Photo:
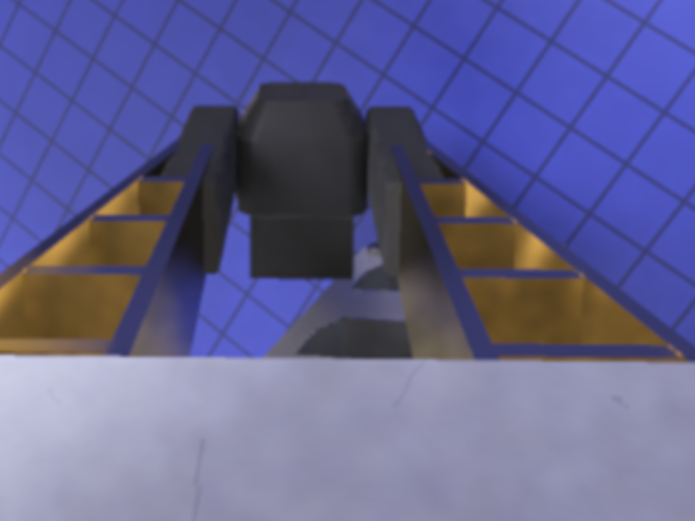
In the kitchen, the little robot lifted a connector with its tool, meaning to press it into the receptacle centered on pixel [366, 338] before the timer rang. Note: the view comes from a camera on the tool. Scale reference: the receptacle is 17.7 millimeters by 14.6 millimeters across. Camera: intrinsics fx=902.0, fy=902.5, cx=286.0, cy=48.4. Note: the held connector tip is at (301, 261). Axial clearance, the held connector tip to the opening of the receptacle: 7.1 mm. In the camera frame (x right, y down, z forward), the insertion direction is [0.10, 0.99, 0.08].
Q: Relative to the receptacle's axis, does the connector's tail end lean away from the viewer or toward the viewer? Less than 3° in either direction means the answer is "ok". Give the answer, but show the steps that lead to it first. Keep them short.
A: If it were straight, the connector would be seen about 72° from end-on
It's seen about 65° from end-on
Its tail end leans 72 - 65 = 7° toward the viewer, so its leading end points away from the viewer
=> toward
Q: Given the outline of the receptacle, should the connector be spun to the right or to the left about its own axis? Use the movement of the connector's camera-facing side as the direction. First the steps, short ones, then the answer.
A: Across its leading end, its midline runs from (252, 261) to (351, 262)
Matched to the receptacle, that would run from (256, 254) to (348, 269)
So it's rolled about 20° to the right
=> left
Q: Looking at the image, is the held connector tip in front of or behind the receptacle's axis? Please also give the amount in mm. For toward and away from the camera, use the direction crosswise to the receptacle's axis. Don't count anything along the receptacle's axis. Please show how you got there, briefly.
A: Leading end at (301, 261), receptacle at (366, 338)
Gap along the axis ≈ 7.1 mm
Pushed straight in, it lands at (305, 301)
Its miss has a component of 42.2 px away from the viewer
Scale that way ≈ 2.3 px/mm
Offset = 42.2 / 2.3 = 18.3 mm
=> behind, 18.3 mm
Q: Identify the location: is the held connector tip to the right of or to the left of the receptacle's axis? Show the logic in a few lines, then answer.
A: Leading end at (301, 261), receptacle at (366, 338)
Gap along the axis ≈ 7.1 mm
Pushed straight in, it lands at (305, 301)
Its miss has a component of 57.2 px to the left
Scale that way ≈ 6.07 px/mm
Offset = 57.2 / 6.07 = 9.4 mm
=> left
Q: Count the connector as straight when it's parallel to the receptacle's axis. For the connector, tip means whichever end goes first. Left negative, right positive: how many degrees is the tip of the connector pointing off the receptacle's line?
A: -6°
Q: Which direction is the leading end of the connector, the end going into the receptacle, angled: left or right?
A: left
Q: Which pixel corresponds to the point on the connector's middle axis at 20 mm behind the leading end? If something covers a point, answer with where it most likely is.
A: (302, 152)
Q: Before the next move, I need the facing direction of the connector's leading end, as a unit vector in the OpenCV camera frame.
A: [0.00, 0.98, 0.20]
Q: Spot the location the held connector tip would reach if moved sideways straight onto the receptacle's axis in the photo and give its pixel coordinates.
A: (362, 293)
